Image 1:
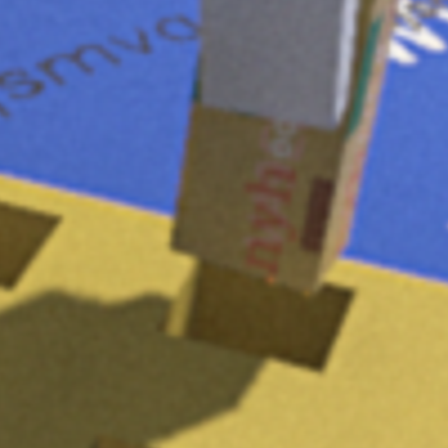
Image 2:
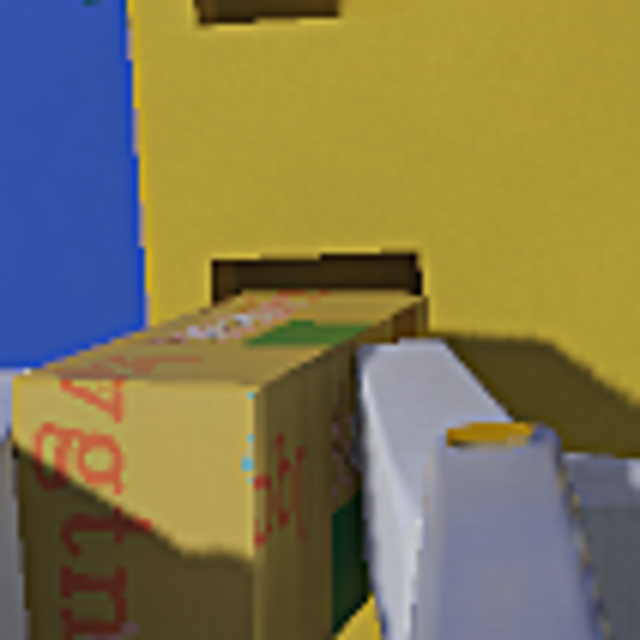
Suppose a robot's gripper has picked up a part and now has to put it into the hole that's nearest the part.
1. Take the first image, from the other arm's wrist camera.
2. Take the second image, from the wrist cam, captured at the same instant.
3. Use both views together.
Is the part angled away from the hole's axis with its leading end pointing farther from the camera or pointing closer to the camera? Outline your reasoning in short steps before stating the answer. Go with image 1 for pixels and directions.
If it were straight, the part would be seen about 52° from end-on
It's seen about 62° from end-on
Its back end leans 62 - 52 = 10° farther from the camera, so its leading end points closer to the camera
Final answer: closer
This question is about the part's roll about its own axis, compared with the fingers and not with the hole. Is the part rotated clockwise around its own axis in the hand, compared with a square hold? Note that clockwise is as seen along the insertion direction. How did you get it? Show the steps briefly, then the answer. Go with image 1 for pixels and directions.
Across its leading end, its midline runs from x=191, y=228 to x=327, y=269
Square in the fingers, that would run from x=189, y=230 to x=329, y=267
So it's rolled about 4° clockwise
Final answer: yes
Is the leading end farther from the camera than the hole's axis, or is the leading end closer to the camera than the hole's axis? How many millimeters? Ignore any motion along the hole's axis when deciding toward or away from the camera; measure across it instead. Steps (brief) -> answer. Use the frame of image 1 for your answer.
Leading end at x=258, y=249, hole at x=259, y=309
Gap along the axis ≈ 12.9 mm
Pushed straight in, it lands at x=251, y=318
Its miss has a component of 9.6 px closer to the camera
Scale that way ≈ 4.39 px/mm
Offset = 9.6 / 4.39 = 2.2 mm
Final answer: 2.2 mm closer
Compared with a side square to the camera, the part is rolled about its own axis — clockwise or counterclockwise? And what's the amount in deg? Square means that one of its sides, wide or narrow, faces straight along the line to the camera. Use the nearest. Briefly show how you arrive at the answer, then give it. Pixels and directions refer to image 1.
Across its leading end, its midline runs from x=191, y=228 to x=327, y=269
Square to the camera, that would run from x=187, y=235 to x=330, y=262
So it's rolled about 13° clockwise
Final answer: 13° clockwise
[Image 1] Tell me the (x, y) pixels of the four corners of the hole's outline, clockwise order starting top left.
x=200, y=250, x=358, y=289, x=323, y=374, x=156, y=330
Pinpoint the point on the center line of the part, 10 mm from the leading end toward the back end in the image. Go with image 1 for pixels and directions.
x=270, y=185
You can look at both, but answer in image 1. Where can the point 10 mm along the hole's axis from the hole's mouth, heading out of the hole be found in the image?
x=264, y=256
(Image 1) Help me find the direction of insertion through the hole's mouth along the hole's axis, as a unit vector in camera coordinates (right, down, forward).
[-0.02, 0.78, 0.62]
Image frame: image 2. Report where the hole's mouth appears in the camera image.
x=321, y=382
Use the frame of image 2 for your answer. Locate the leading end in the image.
x=339, y=409
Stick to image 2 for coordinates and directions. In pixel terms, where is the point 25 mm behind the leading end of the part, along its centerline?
x=268, y=456
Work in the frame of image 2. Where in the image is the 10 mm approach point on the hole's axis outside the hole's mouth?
x=315, y=400
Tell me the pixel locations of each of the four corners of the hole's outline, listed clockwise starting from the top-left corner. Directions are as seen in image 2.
x=210, y=260, x=420, y=250, x=432, y=503, x=225, y=509
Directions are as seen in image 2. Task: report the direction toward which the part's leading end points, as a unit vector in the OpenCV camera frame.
[0.34, -0.10, 0.94]
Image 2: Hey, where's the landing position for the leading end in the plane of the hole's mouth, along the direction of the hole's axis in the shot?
x=345, y=384
